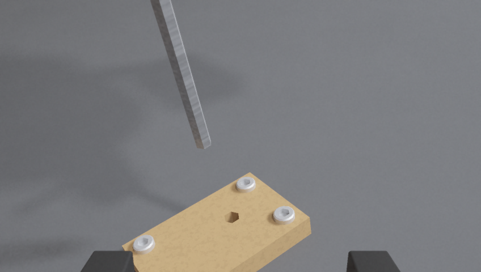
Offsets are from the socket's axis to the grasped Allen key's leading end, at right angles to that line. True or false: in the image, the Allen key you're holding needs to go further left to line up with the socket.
False

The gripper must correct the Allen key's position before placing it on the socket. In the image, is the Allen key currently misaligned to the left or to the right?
To the left

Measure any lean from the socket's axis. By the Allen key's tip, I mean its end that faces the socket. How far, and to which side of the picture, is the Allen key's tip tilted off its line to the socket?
2° to the right

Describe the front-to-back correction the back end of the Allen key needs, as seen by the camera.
Leaning away from the camera

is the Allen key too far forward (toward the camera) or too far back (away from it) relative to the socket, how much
too far forward, 2.2 mm
